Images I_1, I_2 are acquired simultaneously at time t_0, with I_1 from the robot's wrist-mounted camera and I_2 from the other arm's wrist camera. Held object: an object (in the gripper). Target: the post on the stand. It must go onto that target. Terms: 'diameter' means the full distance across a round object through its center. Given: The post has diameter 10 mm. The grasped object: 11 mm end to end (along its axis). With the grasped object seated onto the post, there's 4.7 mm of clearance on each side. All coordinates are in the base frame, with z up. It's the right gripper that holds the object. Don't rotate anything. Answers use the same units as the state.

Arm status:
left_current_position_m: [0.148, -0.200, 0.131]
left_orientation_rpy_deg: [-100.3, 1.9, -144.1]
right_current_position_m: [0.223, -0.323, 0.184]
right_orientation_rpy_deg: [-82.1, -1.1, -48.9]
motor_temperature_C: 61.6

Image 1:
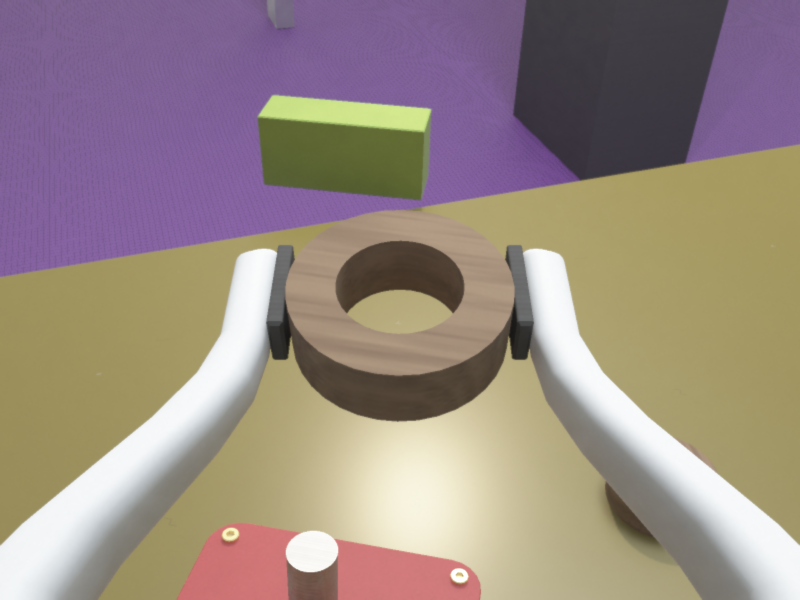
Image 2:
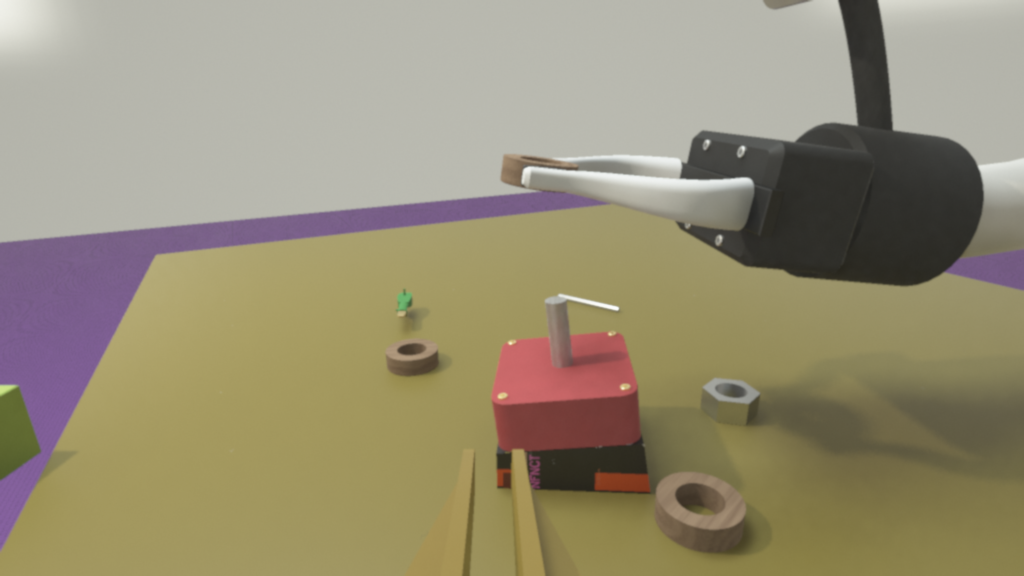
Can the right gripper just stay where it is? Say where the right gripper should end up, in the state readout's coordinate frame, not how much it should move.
[0.223, -0.323, 0.184]
